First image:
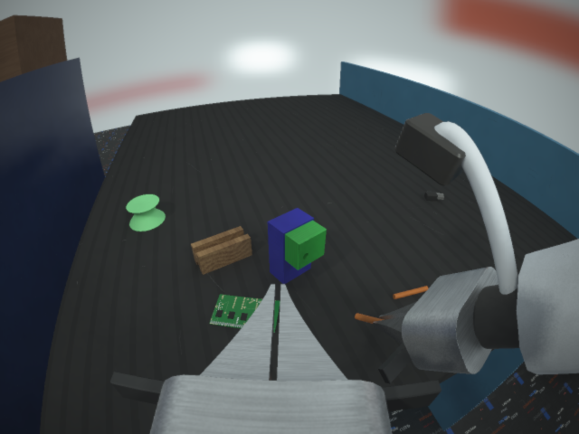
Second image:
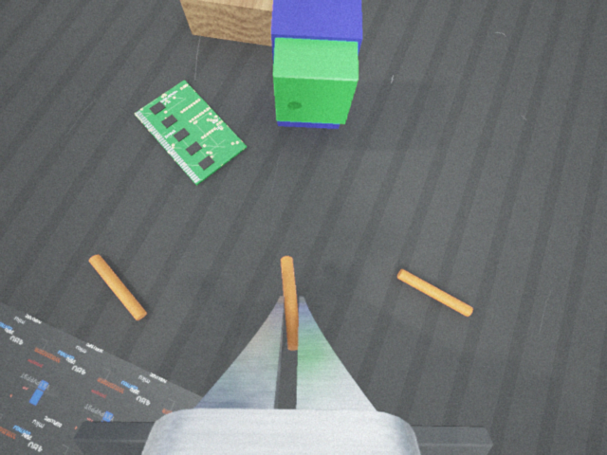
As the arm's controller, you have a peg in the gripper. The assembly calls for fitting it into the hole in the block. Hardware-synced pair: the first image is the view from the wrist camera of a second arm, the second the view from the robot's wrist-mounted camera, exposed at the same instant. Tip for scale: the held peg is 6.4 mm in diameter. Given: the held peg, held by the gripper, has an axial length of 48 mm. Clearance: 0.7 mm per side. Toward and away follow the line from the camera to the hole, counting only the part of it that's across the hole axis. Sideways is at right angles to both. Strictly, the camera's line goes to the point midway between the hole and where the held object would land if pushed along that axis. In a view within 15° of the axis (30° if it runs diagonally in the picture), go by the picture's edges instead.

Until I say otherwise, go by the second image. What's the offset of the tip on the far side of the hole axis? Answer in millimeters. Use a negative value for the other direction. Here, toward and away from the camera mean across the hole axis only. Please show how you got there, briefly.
The second image: tip at (286, 259), hole at (294, 106)
The first image: tip at (356, 316), hole at (305, 256)
Let g be the gap along the axis, d the offset away from the second image's camera, and s the offset to the right in the second image
s ≈ -1.3 mm
In the second image it looks 79.4 mm out along the axis: 0.81 g + 0.59 d = 79.4
In the first image it looks 17.7 mm across the axis (down is positive): 0.63 d - 0.77 s = 17.7
Solving: g = 78.7 mm, d = 26.5 mm
=> +26.5
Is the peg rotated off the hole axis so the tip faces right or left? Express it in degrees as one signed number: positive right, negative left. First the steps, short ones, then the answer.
Tip at (286, 259)
30 mm back along its center line: (291, 310)
If it were straight, that would be at (284, 315)
The difference has a component of 6.6 px right
At about 1.95 px/mm, that's 6.6 / 1.95 = 3.4 mm
Its tail end leans asin(3.4 / 30) = 7° that way, so its tip points left
=> -7
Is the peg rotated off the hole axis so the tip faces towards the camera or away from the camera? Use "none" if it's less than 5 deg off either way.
away
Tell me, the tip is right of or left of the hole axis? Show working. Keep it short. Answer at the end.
Tip at (286, 259), hole at (294, 106)
Gap along the axis ≈ 78.8 mm
Pushed straight in, it lands at (291, 133)
Its miss has a component of 2.2 px left
Scale that way ≈ 1.73 px/mm
Offset = 2.2 / 1.73 = 1.3 mm
=> left
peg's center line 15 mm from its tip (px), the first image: (369, 319)
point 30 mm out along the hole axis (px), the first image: (325, 271)
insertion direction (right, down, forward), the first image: [-0.65, -0.43, 0.63]
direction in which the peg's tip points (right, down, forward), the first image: [-0.68, -0.03, 0.73]
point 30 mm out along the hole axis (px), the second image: (292, 157)
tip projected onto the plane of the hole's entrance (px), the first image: (303, 274)
